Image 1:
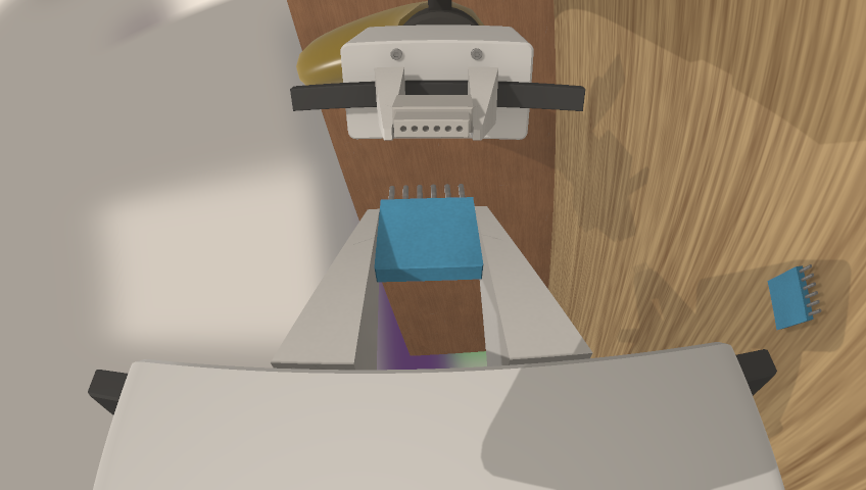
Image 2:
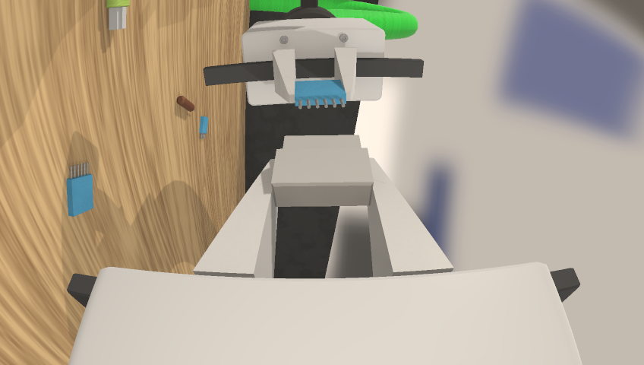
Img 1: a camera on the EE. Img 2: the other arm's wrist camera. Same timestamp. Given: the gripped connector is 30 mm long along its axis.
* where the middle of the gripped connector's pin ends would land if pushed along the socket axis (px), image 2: [322, 152]

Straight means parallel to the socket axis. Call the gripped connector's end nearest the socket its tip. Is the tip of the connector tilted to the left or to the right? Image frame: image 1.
The tip is tilted to the left.

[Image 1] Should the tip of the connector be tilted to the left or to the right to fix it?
The tip should be tilted to the right.
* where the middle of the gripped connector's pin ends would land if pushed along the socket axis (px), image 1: [431, 141]
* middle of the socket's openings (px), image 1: [431, 129]
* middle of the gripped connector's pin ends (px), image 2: [321, 106]
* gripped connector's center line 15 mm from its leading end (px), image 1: [427, 226]
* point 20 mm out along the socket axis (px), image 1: [428, 154]
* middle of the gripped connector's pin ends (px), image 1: [426, 186]

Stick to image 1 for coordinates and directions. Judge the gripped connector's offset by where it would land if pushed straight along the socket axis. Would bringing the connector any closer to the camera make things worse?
No

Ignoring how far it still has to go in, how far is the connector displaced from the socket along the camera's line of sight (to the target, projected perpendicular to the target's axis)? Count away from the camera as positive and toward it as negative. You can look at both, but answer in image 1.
+4.3 mm
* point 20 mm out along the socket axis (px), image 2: [321, 110]
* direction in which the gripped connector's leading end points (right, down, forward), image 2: [0.07, 0.58, -0.81]
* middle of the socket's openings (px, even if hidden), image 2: [321, 142]

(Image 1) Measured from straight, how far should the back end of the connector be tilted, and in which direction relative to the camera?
8°, toward the camera
